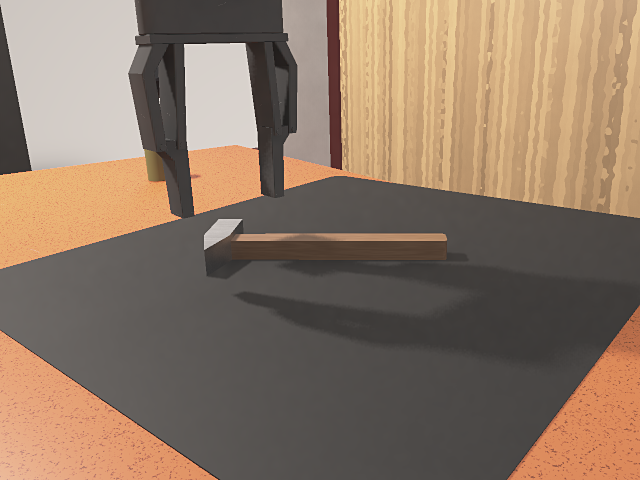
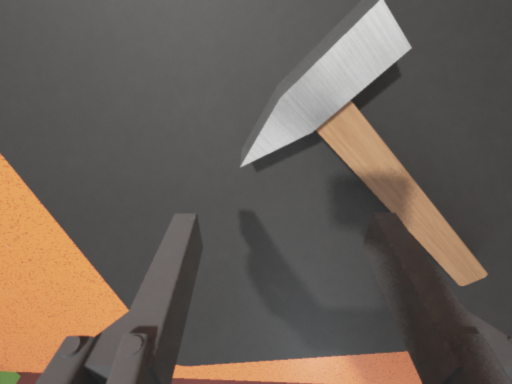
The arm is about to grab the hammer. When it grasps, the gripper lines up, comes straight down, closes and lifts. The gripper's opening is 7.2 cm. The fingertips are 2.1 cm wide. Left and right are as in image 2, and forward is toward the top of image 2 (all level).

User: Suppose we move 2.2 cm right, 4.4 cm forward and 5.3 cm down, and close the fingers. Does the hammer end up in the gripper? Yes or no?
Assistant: Yes

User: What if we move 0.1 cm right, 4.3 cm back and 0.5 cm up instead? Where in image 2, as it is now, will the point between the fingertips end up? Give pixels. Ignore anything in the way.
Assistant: [279, 298]

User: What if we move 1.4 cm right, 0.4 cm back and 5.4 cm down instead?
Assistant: [299, 174]
